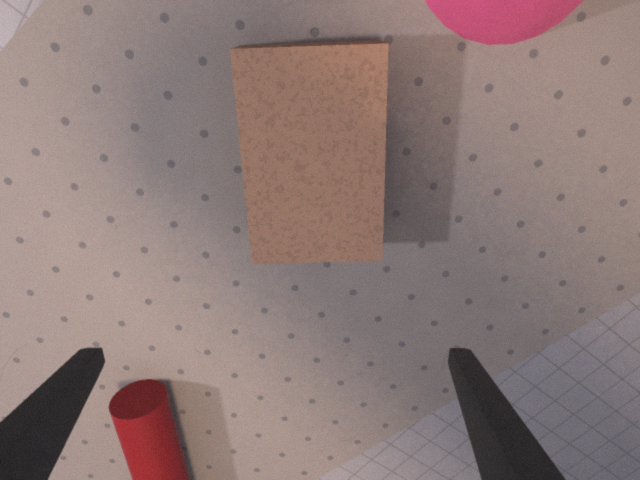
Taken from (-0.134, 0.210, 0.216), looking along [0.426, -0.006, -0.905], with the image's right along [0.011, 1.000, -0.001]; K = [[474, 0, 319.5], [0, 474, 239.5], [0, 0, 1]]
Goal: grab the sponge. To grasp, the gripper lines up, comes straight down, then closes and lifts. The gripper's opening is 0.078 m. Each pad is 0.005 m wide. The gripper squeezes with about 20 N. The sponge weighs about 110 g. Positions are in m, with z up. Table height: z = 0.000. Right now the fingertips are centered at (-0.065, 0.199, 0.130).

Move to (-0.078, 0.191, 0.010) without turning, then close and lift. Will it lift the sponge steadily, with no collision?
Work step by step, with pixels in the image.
Open fingertips: (191, 157) and (366, 157)
Their height above the table: 0.010 m
Way in: a finger hits the sponge at (369, 172).
Answer: No.

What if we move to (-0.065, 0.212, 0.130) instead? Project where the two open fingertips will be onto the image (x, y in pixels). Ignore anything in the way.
(158, 354) and (503, 354)
